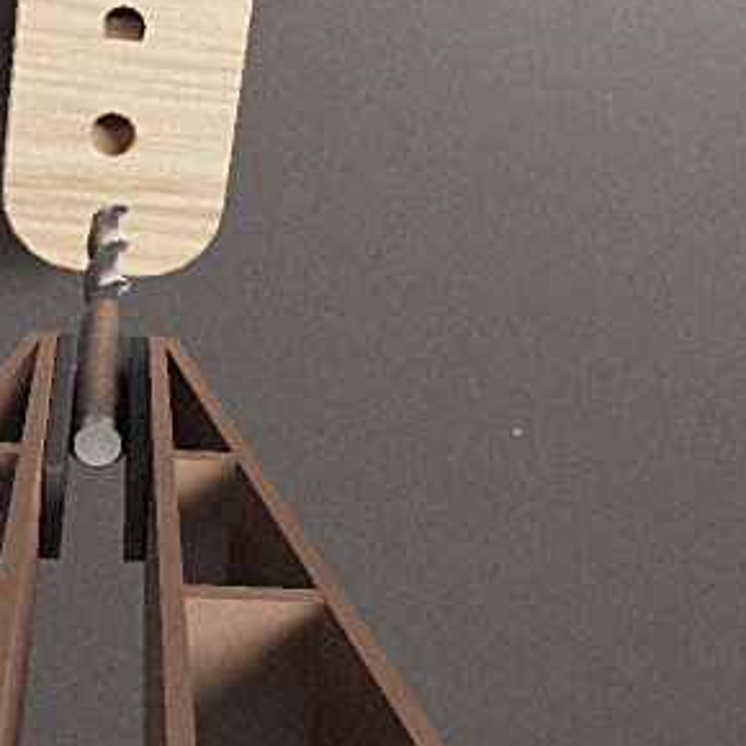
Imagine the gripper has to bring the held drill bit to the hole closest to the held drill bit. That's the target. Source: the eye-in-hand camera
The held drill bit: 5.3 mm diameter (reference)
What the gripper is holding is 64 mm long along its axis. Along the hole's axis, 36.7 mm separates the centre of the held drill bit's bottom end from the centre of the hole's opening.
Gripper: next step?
It's lined up and straight, so push it straight in.
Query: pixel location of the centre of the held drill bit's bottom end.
(110, 214)
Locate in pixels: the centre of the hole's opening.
(111, 136)
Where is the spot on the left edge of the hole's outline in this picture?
(89, 134)
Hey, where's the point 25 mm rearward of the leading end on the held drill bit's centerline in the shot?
(106, 285)
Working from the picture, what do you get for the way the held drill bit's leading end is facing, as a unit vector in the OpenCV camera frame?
[-0.05, -0.35, 0.93]
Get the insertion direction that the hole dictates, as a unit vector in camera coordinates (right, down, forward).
[-0.05, -0.35, 0.93]
